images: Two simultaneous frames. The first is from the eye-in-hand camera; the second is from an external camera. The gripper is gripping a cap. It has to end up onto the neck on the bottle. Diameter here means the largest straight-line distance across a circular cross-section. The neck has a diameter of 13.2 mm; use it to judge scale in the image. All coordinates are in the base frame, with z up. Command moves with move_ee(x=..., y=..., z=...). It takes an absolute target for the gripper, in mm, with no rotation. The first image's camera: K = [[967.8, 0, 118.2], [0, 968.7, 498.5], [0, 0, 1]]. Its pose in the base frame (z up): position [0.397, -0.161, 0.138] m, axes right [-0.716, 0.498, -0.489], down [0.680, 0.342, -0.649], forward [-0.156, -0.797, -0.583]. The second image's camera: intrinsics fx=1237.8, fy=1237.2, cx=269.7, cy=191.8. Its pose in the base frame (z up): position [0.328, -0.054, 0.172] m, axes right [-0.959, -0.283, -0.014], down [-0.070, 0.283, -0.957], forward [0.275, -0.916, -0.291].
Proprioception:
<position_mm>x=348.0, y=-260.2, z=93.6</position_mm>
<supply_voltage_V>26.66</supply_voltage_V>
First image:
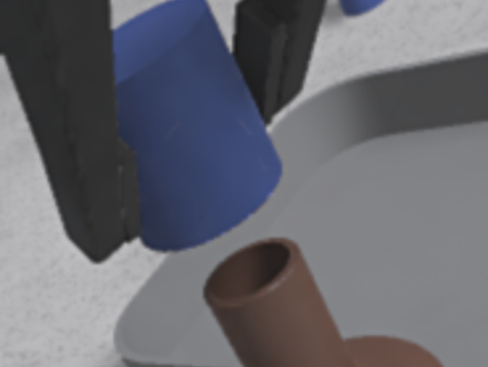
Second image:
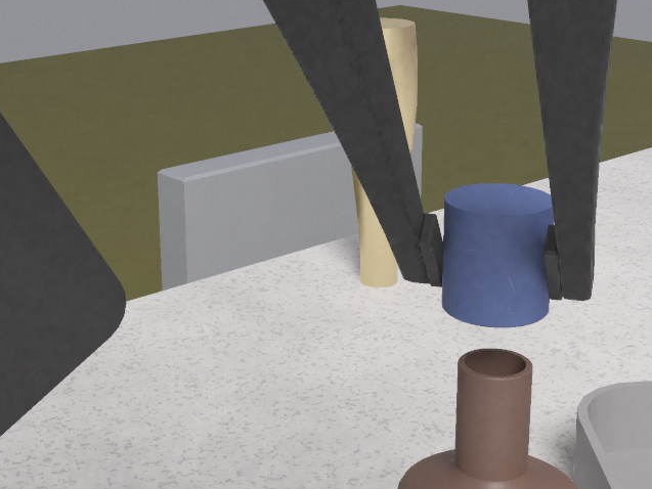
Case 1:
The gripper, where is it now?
x=348.0, y=-260.2, z=93.6
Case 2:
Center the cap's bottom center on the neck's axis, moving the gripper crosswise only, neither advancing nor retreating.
move_ee(x=347.5, y=-260.2, z=93.6)
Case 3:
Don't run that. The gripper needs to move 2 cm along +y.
move_ee(x=348.0, y=-240.2, z=93.6)
